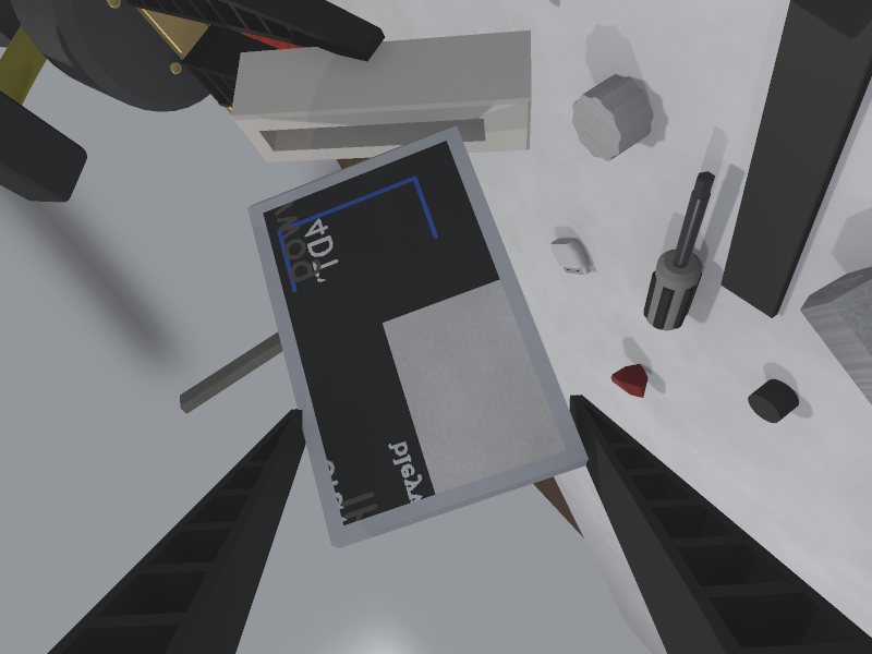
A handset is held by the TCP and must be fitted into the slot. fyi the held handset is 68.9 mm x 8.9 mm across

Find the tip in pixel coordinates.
[353, 171]
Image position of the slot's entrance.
[372, 135]
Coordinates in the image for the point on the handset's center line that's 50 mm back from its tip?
[400, 315]
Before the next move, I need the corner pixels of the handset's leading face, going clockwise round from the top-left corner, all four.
[252, 204], [451, 125], [454, 137], [261, 213]
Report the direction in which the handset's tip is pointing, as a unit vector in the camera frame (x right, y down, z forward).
[-0.31, -0.91, 0.28]
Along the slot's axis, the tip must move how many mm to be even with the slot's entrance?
12.7 mm
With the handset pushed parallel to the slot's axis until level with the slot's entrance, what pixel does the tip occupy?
[356, 135]
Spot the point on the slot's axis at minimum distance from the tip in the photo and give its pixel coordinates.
[369, 171]
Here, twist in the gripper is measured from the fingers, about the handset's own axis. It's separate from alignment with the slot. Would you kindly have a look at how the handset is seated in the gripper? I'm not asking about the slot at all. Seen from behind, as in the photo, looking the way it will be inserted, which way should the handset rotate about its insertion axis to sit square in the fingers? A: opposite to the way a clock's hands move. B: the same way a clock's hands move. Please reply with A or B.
B
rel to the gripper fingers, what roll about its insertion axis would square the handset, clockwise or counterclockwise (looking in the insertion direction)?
clockwise
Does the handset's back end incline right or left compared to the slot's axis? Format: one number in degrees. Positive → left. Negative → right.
-19
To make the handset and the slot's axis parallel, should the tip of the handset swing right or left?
right
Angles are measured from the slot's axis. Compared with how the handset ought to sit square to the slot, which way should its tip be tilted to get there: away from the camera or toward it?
Toward it
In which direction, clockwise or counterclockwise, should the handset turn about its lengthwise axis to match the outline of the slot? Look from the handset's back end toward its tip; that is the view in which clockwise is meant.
clockwise
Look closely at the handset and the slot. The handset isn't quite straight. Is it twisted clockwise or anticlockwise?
anticlockwise
